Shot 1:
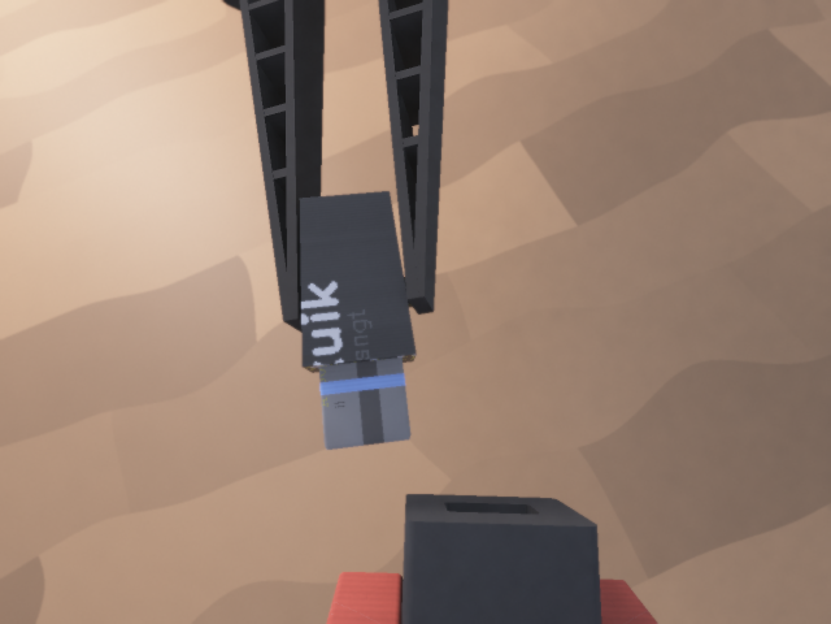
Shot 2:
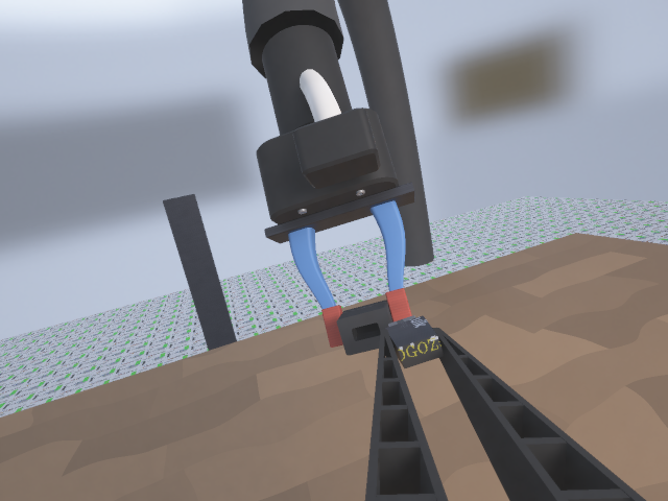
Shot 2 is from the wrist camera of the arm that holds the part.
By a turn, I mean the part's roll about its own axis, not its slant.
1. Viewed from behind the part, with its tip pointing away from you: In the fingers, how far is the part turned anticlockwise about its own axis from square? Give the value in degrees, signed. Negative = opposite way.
16

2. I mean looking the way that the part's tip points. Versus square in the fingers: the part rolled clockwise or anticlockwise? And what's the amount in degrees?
16° anticlockwise

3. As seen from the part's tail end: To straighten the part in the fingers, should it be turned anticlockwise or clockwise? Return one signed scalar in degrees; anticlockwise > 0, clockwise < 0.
-16
